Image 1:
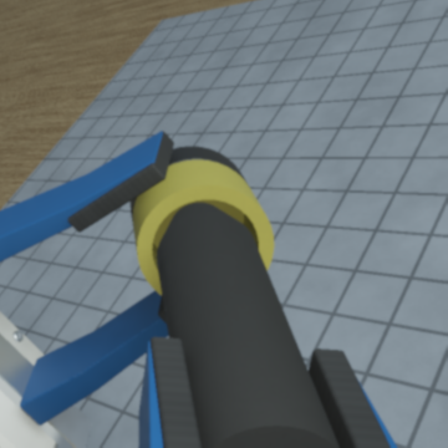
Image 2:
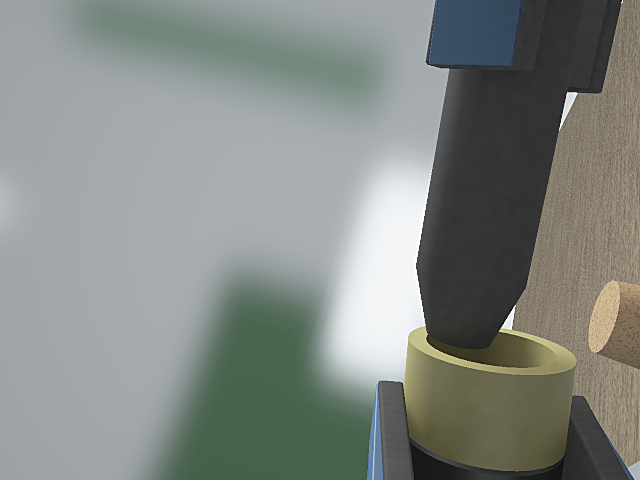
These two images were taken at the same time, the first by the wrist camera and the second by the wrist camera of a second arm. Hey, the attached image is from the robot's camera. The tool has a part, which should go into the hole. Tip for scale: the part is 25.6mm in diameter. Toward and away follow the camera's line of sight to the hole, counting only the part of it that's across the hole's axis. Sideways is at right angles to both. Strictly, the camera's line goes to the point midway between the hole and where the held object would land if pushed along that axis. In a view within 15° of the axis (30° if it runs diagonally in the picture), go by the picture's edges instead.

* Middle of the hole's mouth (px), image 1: [205, 248]
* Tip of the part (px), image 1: [198, 226]
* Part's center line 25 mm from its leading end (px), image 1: [212, 277]
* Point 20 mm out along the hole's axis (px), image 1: [217, 283]
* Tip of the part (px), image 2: [458, 336]
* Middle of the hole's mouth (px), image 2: [489, 345]
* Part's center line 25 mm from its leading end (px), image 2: [477, 235]
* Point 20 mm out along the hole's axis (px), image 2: [498, 262]
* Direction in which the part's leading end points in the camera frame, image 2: [-0.13, 0.97, 0.19]
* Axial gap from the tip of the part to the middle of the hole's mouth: 0.9 mm
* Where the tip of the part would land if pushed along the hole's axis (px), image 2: [457, 340]
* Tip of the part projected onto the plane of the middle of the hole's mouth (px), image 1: [197, 225]
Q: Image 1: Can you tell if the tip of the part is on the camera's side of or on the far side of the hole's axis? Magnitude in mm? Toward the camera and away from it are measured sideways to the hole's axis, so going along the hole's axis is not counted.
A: 7.4 mm to the camera's side
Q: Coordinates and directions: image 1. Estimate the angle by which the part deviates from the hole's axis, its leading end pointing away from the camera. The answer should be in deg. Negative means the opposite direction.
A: -5
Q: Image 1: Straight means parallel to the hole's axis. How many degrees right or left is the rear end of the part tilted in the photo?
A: 2° left.
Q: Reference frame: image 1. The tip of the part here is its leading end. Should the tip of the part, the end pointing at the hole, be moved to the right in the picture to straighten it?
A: No
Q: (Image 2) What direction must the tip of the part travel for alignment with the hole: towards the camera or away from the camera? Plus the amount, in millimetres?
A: 1.0 mm towards
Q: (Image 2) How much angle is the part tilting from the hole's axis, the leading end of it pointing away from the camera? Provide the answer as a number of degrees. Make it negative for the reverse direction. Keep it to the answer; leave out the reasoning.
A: 3
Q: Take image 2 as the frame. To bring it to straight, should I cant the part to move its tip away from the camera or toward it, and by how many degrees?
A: Tip toward the camera, 3°
